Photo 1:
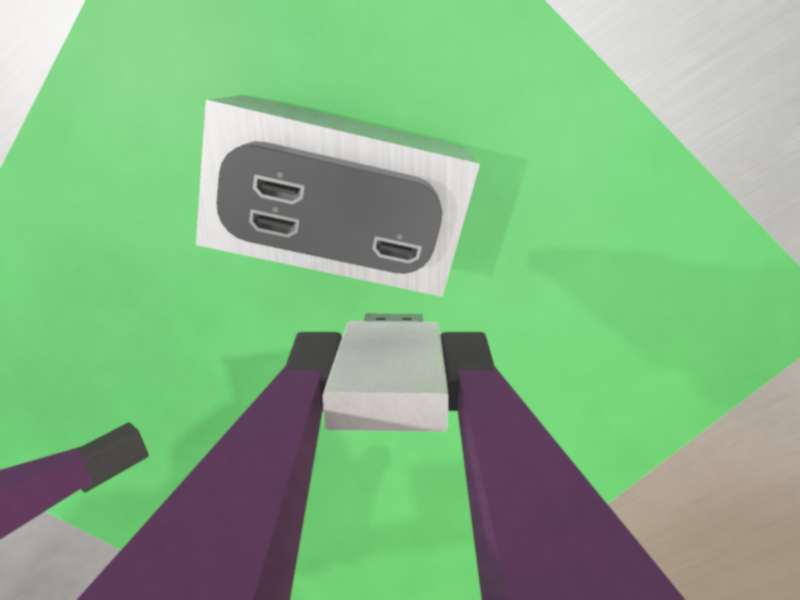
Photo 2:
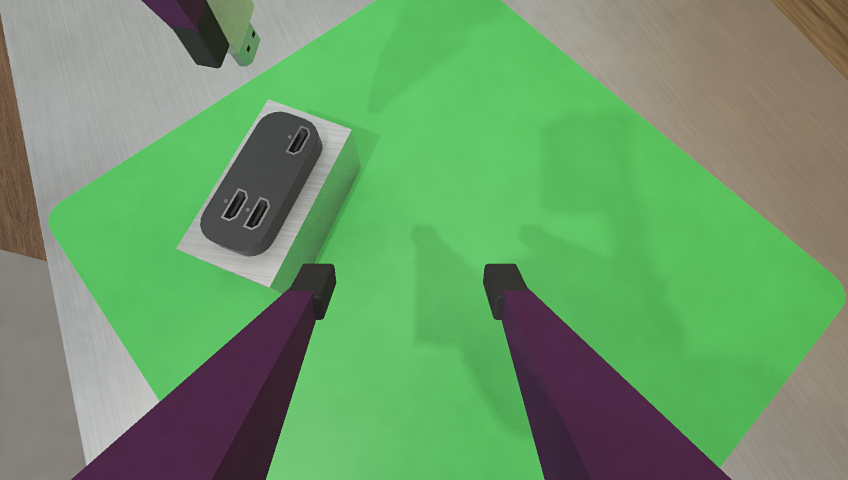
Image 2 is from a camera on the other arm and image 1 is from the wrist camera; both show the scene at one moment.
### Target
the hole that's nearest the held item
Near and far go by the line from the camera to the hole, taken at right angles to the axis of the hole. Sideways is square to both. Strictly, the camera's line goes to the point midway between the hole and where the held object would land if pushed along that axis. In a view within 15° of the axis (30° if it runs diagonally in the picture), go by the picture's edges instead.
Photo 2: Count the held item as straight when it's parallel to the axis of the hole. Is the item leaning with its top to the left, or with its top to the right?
Top to the left

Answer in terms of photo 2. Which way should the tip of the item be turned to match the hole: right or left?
Left

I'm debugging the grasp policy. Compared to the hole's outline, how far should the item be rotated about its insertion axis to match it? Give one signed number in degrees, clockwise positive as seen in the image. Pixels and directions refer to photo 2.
13°

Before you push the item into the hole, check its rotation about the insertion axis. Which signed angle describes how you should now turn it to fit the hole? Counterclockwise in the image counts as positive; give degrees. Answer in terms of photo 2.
-13°
